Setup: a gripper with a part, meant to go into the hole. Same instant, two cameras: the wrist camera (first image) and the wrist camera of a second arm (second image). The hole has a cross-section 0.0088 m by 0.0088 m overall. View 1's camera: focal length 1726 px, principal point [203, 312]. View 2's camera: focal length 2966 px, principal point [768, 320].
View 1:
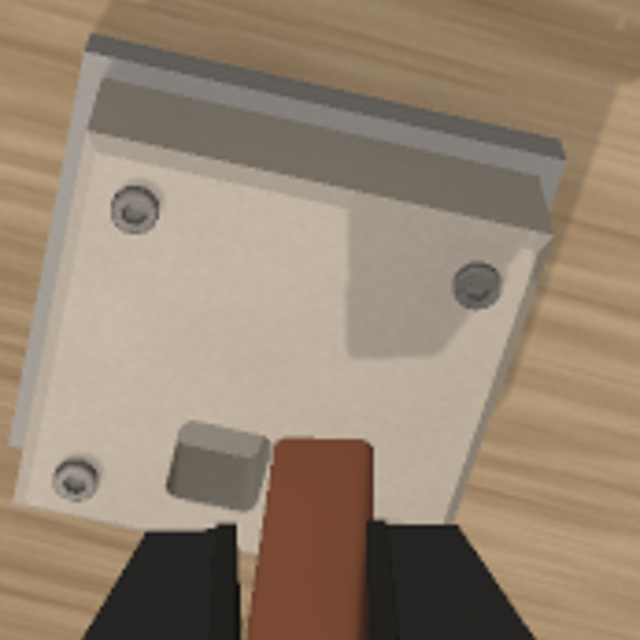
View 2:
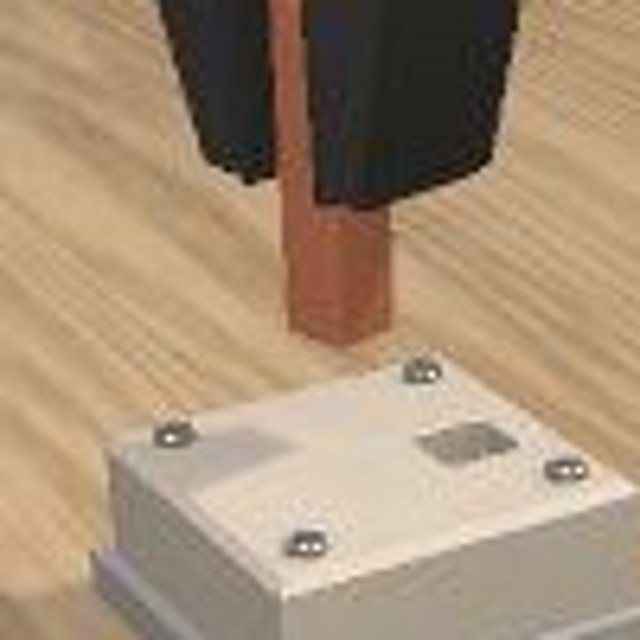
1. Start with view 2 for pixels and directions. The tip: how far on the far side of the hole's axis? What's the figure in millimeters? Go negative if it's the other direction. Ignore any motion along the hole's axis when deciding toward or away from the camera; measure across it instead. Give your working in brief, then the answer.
View 2: tip at [341, 329], hole at [465, 442]
View 1: tip at [324, 477], hole at [219, 467]
Let g be the gap along the axis, d the offset away from view 2's camera, and s the offset to the right in view 2
s ≈ -12.0 mm
In view 2 it looks 12.2 mm out along the axis: 0.91 g + 0.42 d + 0.01 s = 12.2
In view 1 it looks 9.0 mm across the axis (right is positive): 0.82 d - 0.57 s = 9.0
Solving: g = 12.3 mm, d = 2.6 mm
Answer: 2.6

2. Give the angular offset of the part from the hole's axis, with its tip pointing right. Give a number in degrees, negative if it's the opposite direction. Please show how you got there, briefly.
Tip at [341, 329]
10 mm back along its center line: [337, 239]
If it were straight, that would be at [335, 237]
The difference has a component of 2.2 px right
At about 10.04 px/mm, that's 2.2 / 10.04 = 0.2 mm
Its back end leans asin(0.2 / 10) = 1° that way, so its tip points left
Answer: -1

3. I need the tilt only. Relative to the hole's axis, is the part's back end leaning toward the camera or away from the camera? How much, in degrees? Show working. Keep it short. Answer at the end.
If it were straight, the part would be seen about 68° from end-on
It's seen about 64° from end-on
Its back end leans 68 - 64 = 4° toward the camera, so its tip points away from the camera
Answer: toward, 4°

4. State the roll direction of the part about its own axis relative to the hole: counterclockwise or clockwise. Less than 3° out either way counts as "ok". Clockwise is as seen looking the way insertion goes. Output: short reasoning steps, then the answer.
Across its tip, its midline runs from [314, 340] to [368, 317]
Matched to the hole, that would run from [308, 337] to [373, 320]
So it's rolled about 15° counterclockwise
Answer: counterclockwise

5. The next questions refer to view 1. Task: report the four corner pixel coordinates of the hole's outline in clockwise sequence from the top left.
[182, 419], [275, 439], [253, 514], [163, 495]

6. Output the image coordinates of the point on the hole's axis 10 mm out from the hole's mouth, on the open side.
[213, 531]

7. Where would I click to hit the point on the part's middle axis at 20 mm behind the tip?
[310, 624]

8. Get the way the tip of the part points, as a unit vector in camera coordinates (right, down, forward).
[0.11, -0.46, 0.88]

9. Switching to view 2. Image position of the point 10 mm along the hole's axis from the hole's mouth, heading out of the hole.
[461, 353]

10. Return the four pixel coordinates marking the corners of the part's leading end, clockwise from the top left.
[289, 329], [343, 307], [392, 328], [338, 351]

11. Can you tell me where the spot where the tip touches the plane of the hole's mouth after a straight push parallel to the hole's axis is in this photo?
[348, 438]

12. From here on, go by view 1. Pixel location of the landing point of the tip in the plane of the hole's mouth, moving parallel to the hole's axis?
[323, 400]
